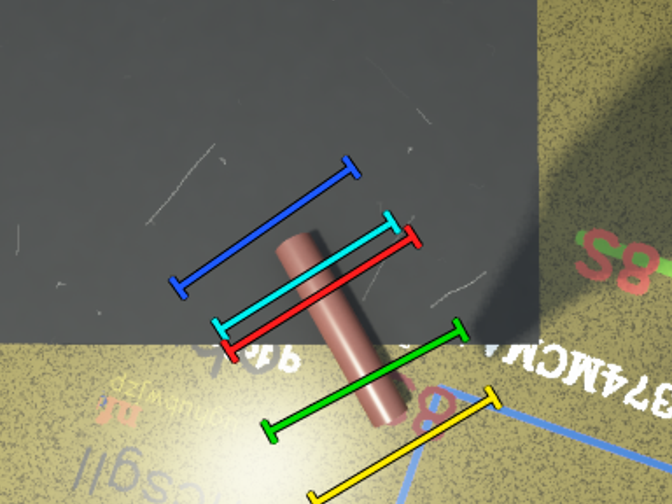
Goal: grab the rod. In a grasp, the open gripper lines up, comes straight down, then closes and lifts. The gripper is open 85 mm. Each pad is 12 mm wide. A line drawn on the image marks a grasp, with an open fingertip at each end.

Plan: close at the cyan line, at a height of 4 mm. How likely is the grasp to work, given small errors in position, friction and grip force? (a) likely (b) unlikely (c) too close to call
a
